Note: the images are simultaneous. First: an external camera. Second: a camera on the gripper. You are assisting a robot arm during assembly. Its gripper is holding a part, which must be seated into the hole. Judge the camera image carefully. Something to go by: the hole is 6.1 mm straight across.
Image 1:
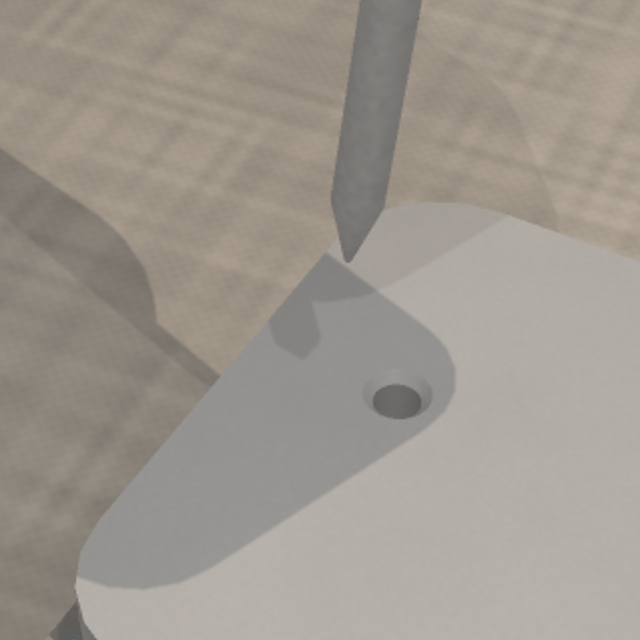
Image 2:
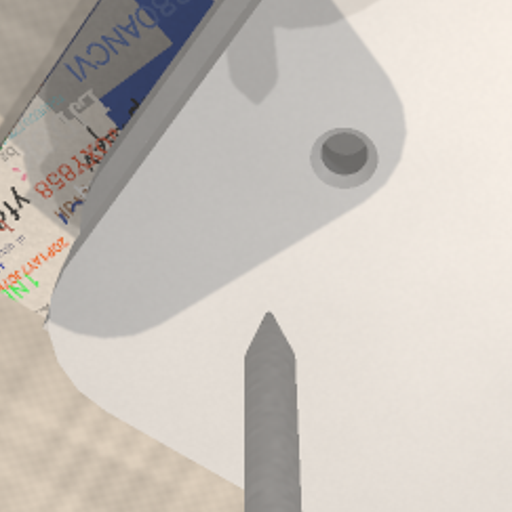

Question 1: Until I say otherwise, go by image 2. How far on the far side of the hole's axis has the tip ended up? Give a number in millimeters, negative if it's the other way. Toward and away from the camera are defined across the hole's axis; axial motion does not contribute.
7.5

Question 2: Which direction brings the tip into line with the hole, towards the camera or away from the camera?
towards

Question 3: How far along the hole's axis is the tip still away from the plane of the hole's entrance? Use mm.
27.7 mm

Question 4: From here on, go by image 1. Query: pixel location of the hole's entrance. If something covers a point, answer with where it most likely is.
[397, 393]

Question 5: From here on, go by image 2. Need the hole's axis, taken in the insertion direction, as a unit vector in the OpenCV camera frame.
[0.00, -0.52, 0.85]

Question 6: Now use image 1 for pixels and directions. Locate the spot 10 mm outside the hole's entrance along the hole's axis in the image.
[402, 333]

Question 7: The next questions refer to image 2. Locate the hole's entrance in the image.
[344, 158]

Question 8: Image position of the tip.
[269, 314]

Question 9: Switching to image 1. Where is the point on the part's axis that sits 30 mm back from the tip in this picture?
[385, 33]

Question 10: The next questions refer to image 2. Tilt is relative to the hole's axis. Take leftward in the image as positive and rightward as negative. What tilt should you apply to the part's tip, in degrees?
-5°

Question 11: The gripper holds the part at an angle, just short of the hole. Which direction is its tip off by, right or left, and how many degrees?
Left, 5 degrees

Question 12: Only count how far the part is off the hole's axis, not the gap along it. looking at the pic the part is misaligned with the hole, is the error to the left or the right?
to the left

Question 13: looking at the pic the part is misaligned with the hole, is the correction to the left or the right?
to the right

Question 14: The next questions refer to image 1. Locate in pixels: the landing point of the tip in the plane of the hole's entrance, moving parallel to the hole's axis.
[340, 437]

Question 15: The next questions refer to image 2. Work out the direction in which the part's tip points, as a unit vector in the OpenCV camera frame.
[-0.08, -0.59, 0.80]

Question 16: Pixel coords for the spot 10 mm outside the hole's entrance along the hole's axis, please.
[341, 194]

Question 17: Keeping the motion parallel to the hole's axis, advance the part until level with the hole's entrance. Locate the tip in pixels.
[283, 204]

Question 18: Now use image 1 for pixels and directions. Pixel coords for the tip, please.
[347, 259]

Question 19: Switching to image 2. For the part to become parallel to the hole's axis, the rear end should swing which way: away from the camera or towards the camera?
towards

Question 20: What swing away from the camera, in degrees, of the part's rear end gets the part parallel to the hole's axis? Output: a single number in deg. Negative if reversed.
-5
